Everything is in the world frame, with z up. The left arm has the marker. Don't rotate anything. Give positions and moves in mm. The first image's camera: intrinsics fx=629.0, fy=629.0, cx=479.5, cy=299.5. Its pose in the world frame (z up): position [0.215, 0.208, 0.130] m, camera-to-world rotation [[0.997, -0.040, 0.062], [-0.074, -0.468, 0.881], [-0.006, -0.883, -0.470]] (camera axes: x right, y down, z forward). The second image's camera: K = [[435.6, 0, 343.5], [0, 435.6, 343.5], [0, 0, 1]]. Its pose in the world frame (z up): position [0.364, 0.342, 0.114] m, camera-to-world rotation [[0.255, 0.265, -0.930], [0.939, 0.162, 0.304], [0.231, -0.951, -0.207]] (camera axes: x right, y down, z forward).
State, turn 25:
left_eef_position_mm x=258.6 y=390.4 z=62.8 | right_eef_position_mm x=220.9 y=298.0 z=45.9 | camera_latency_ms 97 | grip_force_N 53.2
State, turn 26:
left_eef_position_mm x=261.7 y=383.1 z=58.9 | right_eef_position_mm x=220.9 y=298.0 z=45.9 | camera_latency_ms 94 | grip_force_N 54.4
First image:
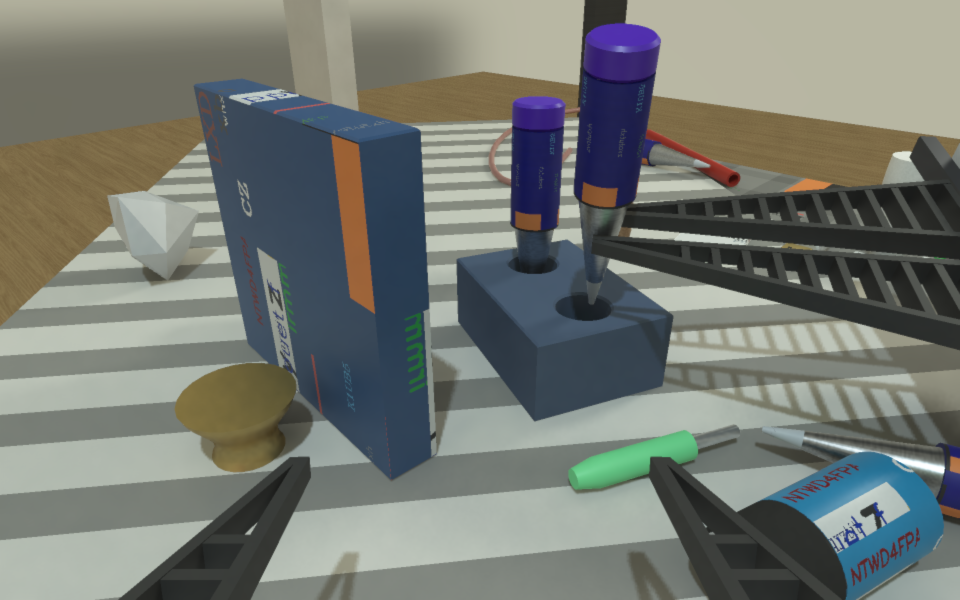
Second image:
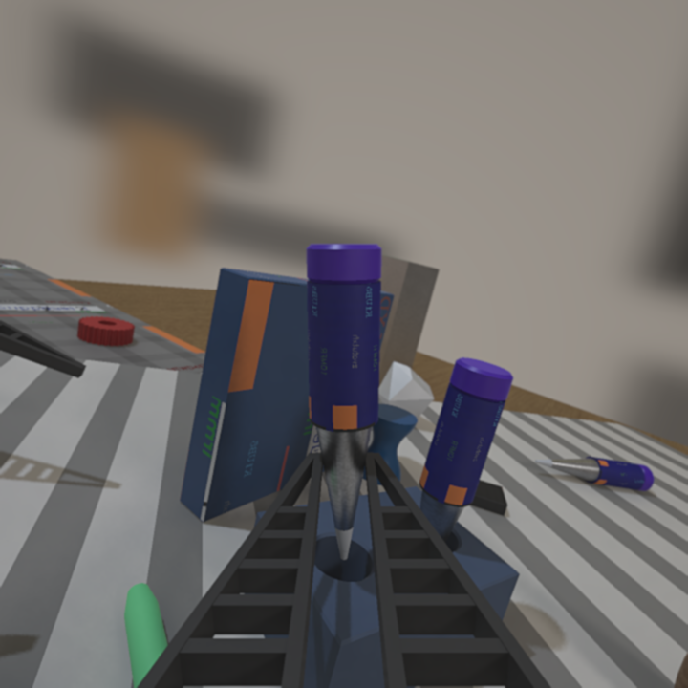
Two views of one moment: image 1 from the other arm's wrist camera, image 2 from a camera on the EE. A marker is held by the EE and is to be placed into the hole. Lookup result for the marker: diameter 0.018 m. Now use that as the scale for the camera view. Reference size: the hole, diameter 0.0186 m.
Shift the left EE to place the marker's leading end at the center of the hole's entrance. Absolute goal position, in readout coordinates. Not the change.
x=259.2 y=383.7 z=57.6
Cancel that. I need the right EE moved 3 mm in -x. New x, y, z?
x=217.9 y=298.0 z=45.9
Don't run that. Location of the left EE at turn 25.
x=258.6 y=390.4 z=62.8
